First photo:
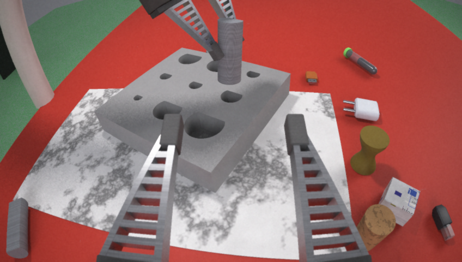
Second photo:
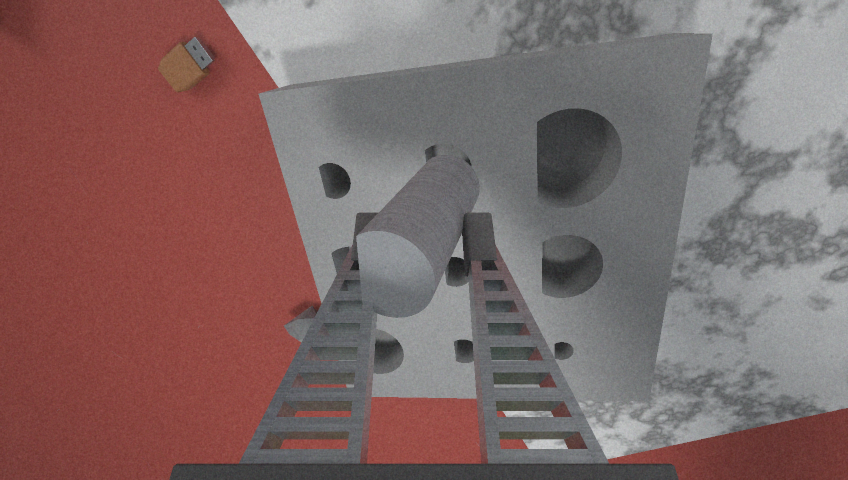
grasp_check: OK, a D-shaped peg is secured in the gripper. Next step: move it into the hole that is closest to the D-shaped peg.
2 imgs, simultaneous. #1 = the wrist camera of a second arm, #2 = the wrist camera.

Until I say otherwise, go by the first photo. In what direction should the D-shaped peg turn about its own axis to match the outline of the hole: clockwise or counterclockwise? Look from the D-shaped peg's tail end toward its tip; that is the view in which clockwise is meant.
Counterclockwise
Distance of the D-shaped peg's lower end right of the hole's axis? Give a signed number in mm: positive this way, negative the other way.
-0.9
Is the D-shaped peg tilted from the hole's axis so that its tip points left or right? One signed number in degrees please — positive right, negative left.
-6
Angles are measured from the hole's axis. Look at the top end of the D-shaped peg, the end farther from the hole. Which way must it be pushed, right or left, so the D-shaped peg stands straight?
Left
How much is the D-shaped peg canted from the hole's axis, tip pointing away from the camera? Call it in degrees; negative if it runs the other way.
-6
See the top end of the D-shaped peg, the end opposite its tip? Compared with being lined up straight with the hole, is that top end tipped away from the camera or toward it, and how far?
Away from the camera, 6 degrees.
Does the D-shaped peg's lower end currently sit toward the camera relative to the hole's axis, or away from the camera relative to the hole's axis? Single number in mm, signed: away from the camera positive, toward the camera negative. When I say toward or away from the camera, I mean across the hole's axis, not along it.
-4.8
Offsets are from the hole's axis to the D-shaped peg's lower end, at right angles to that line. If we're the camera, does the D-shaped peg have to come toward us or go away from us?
away from us
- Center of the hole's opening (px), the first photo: [231, 95]
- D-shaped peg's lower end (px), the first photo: [229, 79]
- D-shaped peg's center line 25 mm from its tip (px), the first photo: [229, 60]
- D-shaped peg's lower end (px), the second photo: [447, 186]
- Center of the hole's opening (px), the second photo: [443, 171]
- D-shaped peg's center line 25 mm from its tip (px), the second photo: [432, 208]
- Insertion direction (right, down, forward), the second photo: [0.13, -0.46, 0.88]
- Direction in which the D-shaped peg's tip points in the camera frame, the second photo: [0.28, -0.45, 0.85]
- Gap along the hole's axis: 28.6 mm
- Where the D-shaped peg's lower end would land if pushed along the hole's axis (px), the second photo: [452, 167]
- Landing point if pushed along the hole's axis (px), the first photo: [231, 98]
